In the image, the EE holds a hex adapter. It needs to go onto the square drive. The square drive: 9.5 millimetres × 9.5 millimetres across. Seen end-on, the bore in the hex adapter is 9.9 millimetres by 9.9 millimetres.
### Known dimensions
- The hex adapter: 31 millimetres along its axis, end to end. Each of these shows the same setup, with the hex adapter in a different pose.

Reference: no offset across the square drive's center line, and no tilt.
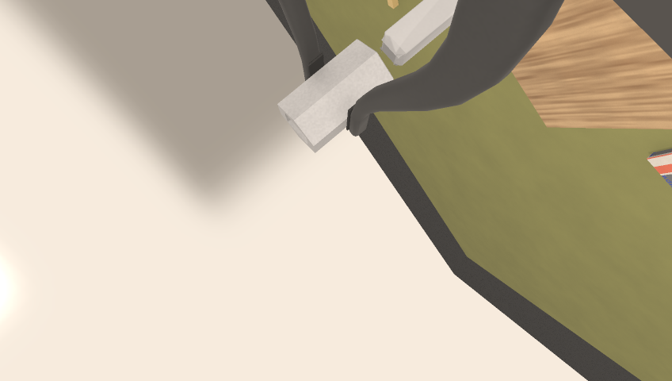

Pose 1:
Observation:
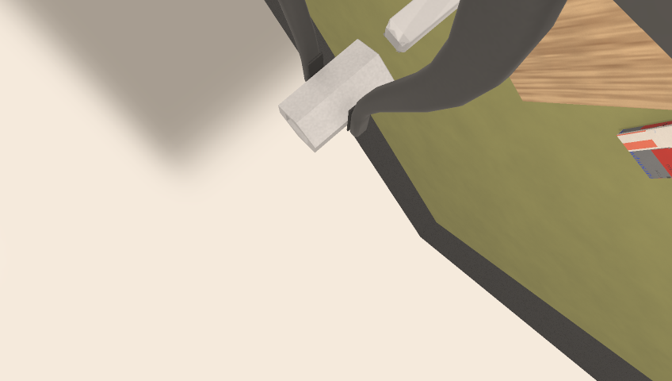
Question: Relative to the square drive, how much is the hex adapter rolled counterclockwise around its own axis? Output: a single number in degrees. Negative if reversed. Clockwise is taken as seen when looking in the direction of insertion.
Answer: +0.7
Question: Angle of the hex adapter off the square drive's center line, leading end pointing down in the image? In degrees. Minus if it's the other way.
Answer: -0.6
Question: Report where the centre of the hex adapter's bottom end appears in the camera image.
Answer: [374, 64]
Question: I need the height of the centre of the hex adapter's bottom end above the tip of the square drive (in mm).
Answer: 9.7

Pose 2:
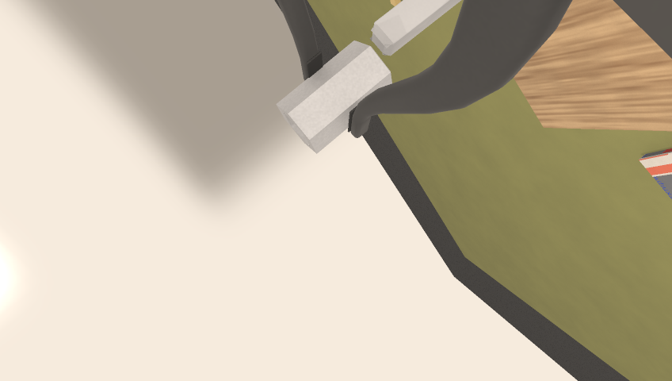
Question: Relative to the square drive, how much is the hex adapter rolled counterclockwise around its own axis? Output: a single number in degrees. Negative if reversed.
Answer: +16.5
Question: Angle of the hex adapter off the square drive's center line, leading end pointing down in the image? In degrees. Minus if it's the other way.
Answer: -1.5
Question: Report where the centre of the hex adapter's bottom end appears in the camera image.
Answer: [374, 64]
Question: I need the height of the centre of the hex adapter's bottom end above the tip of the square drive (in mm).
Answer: 7.4

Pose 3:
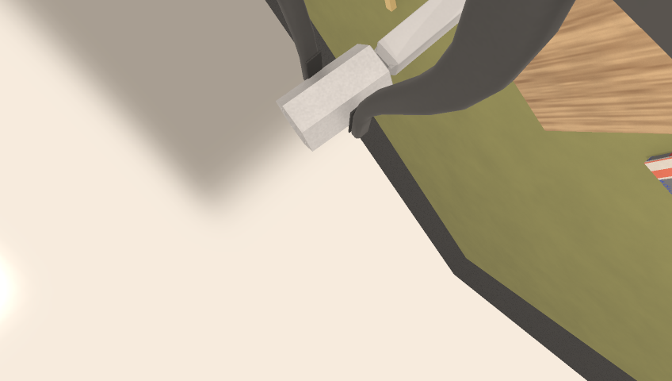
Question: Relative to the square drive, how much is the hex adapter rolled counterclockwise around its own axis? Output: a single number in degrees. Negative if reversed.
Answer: +27.6
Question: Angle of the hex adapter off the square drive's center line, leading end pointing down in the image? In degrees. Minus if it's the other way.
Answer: +4.3
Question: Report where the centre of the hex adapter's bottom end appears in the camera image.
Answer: [376, 67]
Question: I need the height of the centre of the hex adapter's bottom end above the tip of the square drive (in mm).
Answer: 2.1

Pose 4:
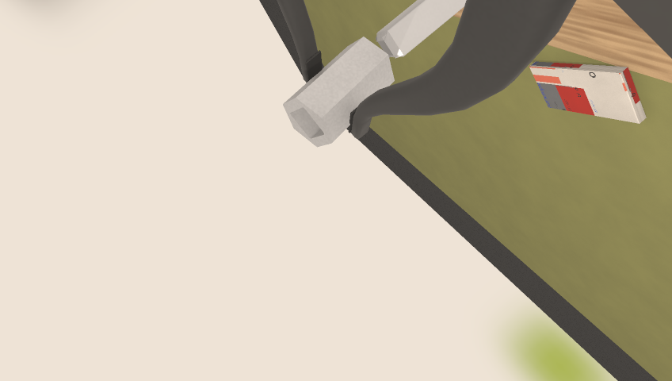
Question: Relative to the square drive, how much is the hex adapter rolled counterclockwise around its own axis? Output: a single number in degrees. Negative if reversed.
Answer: +3.7
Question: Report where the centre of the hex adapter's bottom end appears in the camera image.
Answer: [371, 62]
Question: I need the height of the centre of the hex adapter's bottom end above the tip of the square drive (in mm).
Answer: 5.9

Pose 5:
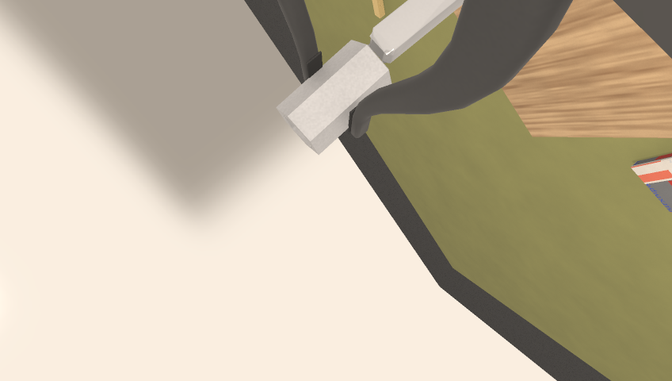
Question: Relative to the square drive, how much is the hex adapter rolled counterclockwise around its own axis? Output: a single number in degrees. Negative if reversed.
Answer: +17.8
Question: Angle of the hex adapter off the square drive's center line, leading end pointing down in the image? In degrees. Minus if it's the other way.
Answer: -3.1
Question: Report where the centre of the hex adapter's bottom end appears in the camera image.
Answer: [372, 63]
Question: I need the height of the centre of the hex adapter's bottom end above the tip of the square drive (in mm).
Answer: 2.7
